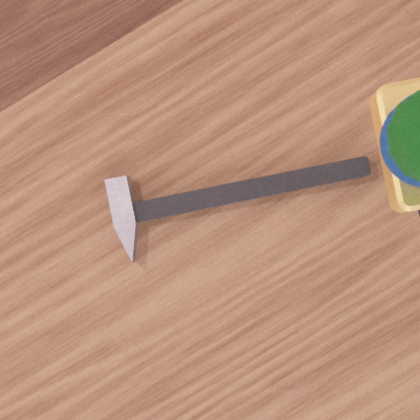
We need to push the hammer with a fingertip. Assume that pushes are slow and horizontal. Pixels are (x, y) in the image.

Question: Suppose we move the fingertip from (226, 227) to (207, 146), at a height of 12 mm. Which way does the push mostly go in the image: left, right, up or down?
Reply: up

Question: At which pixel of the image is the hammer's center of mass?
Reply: (143, 208)

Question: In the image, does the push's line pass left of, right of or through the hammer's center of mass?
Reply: Right of it

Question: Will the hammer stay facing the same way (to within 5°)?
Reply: No.
